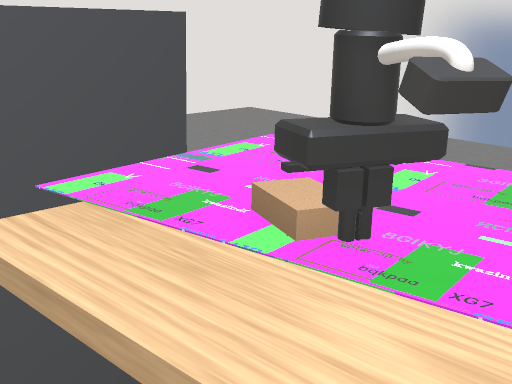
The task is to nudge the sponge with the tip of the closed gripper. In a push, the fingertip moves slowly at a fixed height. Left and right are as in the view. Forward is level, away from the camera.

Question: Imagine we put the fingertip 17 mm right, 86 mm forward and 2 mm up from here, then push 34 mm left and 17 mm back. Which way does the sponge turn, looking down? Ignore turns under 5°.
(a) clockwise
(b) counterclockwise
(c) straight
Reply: a
